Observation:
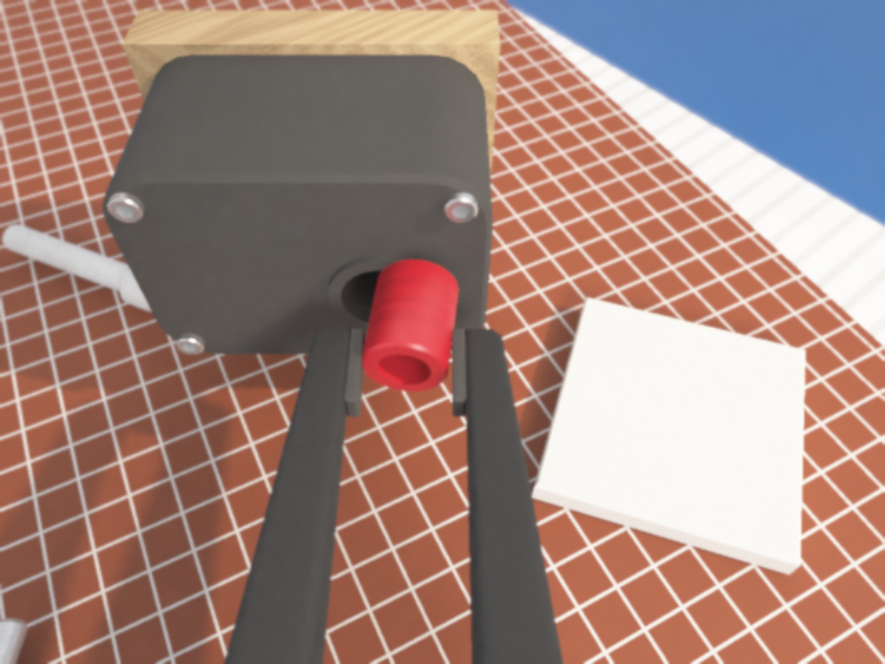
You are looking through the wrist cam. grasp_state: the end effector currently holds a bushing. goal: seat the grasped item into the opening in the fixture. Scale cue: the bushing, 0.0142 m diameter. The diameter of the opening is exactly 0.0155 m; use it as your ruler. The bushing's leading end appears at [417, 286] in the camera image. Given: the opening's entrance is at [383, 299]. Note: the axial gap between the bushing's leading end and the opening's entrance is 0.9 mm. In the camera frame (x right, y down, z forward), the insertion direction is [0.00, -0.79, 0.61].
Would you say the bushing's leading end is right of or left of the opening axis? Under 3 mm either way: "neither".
Right

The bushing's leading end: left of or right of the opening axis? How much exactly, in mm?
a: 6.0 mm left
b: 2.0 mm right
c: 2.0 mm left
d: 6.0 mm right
d

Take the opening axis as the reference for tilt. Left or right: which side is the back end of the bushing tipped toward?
Left

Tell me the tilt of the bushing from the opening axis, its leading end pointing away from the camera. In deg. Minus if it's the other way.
-2

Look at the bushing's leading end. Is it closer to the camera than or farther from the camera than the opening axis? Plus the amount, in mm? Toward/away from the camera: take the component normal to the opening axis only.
4.9 mm closer

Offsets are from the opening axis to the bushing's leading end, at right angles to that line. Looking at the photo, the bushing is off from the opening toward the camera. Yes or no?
Yes
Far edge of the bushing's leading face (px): [416, 311]
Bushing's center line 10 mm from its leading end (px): [410, 332]
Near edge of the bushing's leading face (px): [419, 260]
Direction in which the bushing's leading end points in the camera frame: [0.11, -0.80, 0.59]
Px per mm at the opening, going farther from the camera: 3.5
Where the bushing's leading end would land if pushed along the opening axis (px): [418, 282]
